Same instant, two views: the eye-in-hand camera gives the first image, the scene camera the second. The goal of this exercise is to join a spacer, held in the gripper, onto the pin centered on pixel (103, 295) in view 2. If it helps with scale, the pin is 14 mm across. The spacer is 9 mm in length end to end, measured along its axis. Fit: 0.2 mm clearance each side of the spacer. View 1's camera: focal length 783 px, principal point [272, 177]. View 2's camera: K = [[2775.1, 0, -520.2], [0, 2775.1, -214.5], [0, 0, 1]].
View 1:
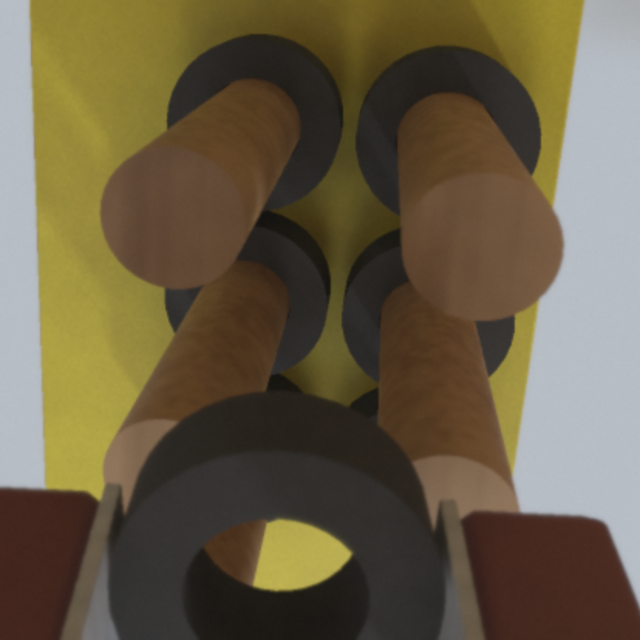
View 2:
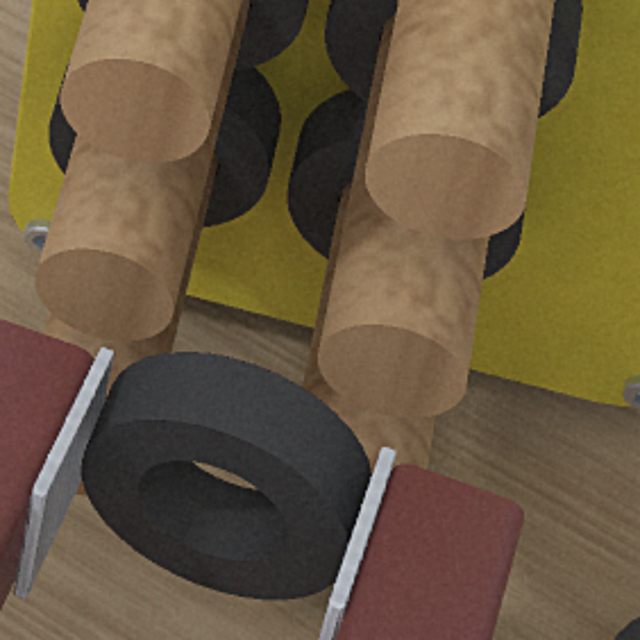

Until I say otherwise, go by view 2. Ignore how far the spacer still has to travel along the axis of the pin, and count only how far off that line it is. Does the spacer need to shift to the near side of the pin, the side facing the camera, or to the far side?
near

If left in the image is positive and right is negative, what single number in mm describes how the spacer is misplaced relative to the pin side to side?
-15.8 mm

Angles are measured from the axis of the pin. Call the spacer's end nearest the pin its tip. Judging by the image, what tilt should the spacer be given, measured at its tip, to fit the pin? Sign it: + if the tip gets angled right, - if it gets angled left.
-6°

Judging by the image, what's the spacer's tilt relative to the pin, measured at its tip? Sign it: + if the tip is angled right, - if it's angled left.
6°

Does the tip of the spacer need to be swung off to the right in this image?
No.
